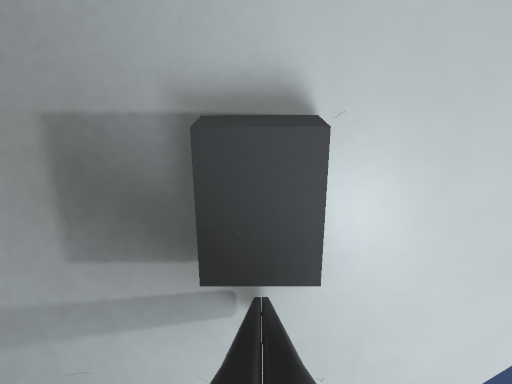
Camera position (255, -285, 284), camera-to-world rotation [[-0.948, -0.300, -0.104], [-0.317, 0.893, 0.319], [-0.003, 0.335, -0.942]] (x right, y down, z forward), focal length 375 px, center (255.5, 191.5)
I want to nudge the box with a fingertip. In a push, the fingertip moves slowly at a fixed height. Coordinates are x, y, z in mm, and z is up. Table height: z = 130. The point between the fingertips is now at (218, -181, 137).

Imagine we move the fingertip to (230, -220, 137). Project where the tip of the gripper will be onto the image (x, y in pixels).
(263, 229)

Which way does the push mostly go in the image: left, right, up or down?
up

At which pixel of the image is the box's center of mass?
(259, 199)

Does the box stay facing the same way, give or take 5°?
Yes.
